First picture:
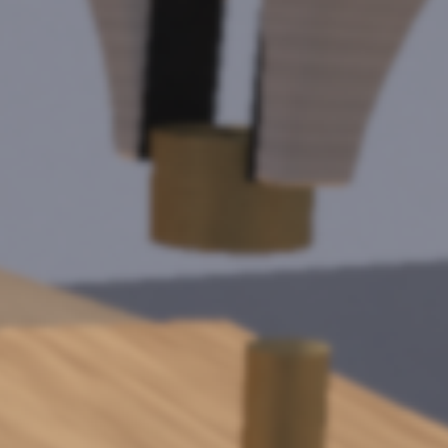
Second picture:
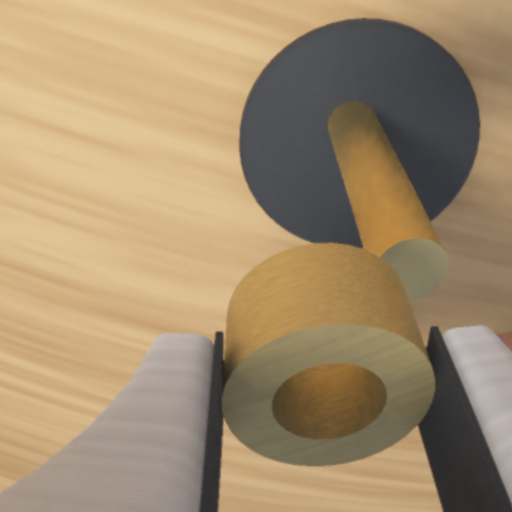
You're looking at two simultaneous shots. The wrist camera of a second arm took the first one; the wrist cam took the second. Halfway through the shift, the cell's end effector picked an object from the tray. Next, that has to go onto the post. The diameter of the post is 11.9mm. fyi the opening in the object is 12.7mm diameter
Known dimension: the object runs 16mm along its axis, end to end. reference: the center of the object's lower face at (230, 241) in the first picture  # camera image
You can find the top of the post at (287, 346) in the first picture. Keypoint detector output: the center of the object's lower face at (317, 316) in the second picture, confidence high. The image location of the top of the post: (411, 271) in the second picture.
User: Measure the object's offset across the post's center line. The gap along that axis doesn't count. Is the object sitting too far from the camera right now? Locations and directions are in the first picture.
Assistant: Yes
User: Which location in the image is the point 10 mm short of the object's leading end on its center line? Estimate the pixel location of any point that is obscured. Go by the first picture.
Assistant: (233, 172)
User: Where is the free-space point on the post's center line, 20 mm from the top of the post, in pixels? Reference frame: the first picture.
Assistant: (294, 202)
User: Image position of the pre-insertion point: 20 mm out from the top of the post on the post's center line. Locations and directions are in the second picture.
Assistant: (444, 359)
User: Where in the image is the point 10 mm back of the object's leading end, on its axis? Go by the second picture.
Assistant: (325, 369)
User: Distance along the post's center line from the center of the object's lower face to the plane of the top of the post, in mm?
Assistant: 12.3 mm
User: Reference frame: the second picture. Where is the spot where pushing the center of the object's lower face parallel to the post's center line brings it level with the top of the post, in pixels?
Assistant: (310, 264)
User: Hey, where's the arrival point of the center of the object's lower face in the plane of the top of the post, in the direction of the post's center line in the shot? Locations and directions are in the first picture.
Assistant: (226, 326)
